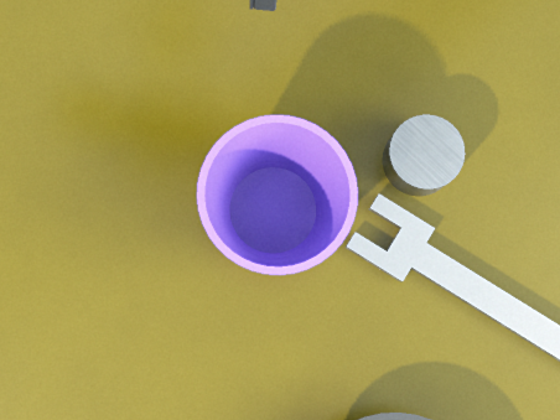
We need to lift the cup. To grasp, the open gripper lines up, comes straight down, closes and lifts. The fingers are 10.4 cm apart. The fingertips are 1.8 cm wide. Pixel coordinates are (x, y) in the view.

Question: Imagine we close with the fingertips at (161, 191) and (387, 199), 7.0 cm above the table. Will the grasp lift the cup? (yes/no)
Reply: yes
